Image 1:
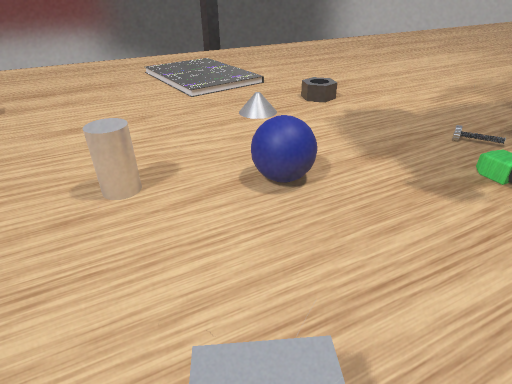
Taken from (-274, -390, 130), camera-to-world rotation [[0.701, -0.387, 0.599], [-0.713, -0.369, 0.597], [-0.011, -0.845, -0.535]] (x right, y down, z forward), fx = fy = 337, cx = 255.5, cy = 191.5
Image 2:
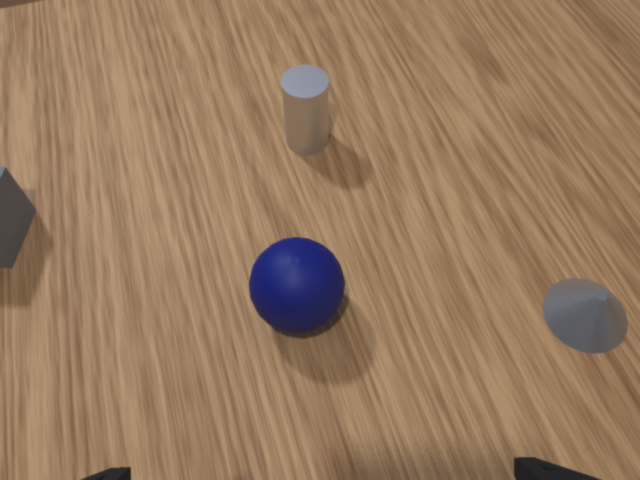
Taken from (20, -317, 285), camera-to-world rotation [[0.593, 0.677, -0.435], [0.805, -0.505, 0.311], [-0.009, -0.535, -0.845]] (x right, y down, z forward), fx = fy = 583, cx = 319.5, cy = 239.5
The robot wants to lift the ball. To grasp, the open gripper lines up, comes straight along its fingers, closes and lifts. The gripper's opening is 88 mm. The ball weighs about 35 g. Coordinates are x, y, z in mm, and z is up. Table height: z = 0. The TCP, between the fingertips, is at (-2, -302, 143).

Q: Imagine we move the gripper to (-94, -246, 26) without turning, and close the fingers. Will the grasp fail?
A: No.
